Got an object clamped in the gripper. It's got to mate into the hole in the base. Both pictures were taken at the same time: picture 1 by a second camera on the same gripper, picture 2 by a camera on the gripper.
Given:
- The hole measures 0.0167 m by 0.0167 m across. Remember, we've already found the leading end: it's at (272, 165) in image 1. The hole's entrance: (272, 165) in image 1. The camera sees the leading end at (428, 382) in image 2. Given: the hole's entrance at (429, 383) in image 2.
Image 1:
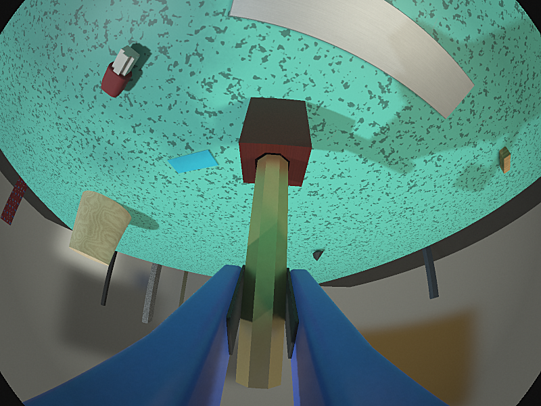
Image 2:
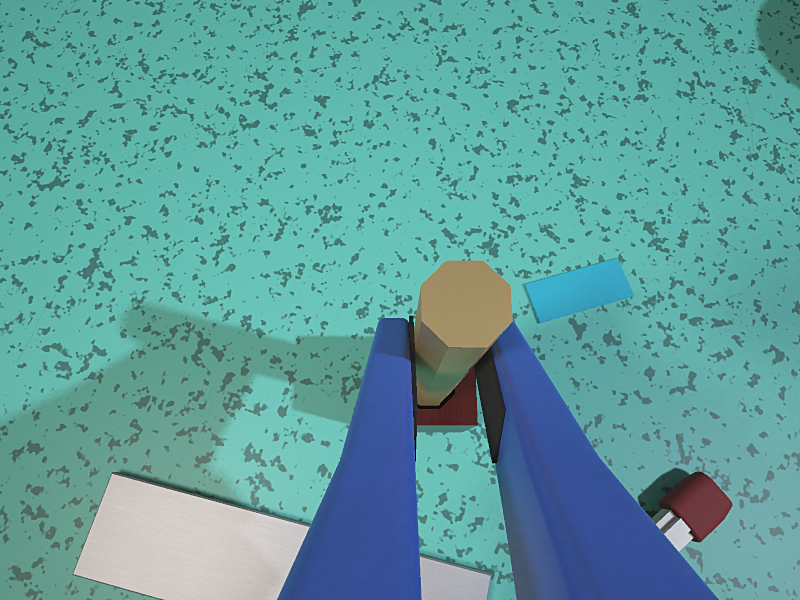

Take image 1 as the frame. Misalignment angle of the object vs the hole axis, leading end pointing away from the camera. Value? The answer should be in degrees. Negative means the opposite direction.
+0.2

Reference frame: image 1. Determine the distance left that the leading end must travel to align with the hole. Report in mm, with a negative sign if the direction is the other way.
0

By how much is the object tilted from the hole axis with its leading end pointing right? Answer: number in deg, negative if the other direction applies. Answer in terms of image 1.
+0.1

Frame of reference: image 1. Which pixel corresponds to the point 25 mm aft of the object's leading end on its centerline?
(269, 210)

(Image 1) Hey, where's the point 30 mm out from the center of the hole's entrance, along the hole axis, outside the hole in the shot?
(268, 220)

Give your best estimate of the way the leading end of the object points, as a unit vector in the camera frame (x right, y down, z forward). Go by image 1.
[0.06, -0.85, 0.53]

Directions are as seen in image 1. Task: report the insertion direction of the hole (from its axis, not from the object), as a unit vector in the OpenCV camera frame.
[0.05, -0.85, 0.52]

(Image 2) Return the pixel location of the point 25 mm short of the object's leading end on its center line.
(434, 370)

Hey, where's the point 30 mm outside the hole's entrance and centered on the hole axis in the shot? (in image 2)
(436, 367)

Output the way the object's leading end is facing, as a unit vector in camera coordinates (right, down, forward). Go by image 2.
[-0.01, 0.29, 0.96]

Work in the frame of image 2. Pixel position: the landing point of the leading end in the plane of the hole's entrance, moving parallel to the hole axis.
(428, 382)

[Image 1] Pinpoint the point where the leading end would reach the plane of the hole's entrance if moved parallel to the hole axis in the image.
(272, 165)
